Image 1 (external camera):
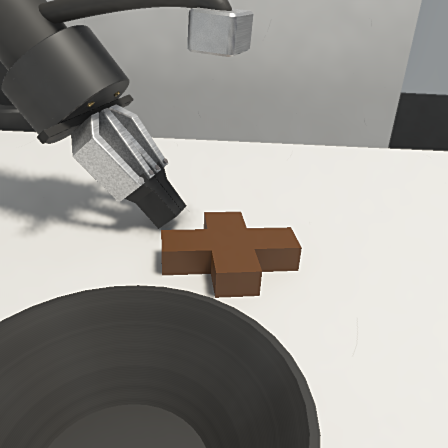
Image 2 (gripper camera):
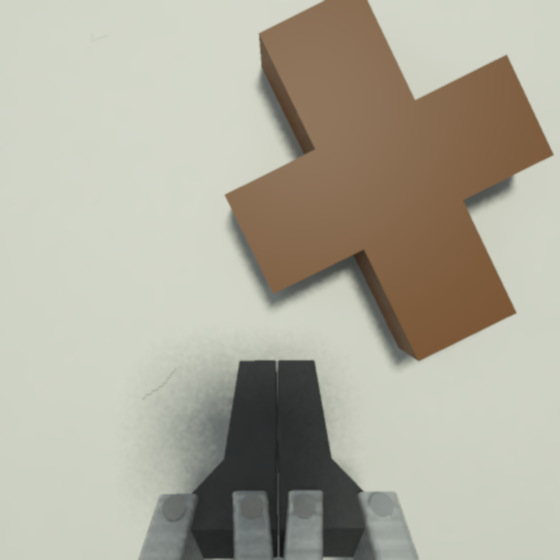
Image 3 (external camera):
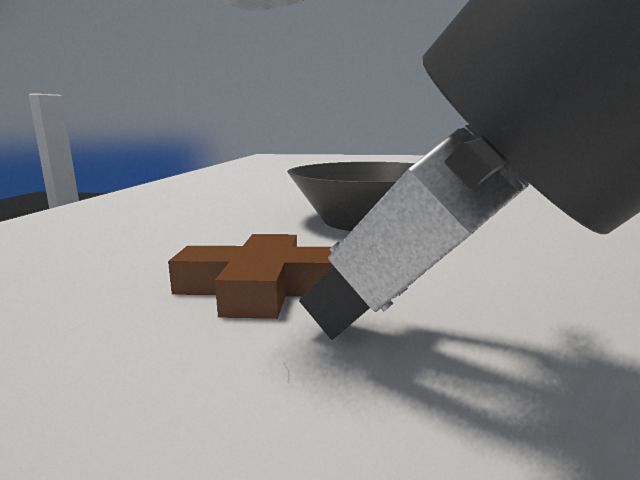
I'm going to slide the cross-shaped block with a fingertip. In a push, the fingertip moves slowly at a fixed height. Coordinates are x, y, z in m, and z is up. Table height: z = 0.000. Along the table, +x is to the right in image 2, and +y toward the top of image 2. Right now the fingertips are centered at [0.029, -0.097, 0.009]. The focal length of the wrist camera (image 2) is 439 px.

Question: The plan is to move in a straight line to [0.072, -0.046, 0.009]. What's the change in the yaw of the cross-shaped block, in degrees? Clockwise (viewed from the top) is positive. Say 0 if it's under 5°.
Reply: -24

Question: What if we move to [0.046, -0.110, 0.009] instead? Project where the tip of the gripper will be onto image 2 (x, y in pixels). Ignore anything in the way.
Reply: [339, 428]

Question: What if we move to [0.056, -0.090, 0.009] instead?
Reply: [373, 354]

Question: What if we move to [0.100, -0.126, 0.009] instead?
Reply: [533, 482]

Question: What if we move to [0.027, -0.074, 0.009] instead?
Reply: [270, 295]
